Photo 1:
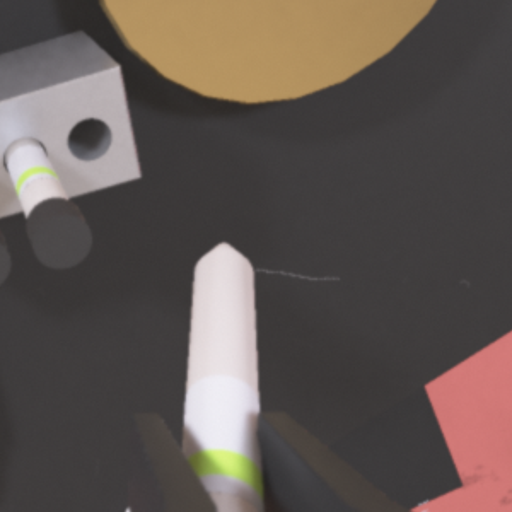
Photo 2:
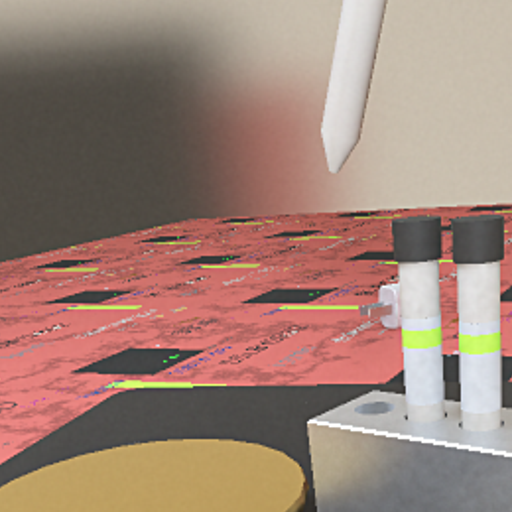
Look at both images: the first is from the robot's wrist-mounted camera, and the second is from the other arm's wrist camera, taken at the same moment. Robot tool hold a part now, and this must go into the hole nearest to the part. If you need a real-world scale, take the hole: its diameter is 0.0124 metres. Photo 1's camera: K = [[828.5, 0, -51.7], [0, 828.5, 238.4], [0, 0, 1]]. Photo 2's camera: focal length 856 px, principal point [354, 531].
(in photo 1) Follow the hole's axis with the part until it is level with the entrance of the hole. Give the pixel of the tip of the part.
[136, 144]

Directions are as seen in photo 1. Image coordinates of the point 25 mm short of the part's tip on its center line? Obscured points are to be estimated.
[223, 318]

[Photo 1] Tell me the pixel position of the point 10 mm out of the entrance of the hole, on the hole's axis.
[98, 151]

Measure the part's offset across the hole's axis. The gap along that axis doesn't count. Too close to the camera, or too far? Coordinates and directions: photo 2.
Too far.

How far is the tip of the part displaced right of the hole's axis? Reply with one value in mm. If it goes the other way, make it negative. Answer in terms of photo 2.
-6.4

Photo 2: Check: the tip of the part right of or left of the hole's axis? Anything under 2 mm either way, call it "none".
left

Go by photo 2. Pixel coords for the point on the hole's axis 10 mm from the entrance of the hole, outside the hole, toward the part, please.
[372, 375]

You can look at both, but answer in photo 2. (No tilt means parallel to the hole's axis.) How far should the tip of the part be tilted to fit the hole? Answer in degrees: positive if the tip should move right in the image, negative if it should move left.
+16°

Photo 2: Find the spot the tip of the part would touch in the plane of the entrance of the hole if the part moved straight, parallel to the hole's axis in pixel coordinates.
[353, 398]

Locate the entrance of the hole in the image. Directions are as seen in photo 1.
[89, 139]

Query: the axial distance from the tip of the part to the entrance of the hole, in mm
66.4

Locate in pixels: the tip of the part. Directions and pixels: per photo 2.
[333, 171]

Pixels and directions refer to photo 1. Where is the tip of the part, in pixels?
[224, 248]

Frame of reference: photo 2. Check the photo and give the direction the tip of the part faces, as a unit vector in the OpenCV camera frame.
[-0.20, 0.77, 0.61]

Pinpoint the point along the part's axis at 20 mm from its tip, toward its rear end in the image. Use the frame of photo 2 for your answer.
[347, 94]

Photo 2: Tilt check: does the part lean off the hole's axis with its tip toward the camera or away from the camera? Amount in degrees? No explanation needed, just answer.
13 degrees away

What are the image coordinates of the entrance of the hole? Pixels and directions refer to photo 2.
[374, 408]

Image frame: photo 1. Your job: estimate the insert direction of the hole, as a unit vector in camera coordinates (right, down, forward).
[-0.07, -0.43, 0.90]

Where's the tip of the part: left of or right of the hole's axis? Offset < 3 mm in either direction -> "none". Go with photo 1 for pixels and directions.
right

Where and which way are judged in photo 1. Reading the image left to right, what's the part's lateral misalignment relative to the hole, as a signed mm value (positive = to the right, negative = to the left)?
+13.3 mm
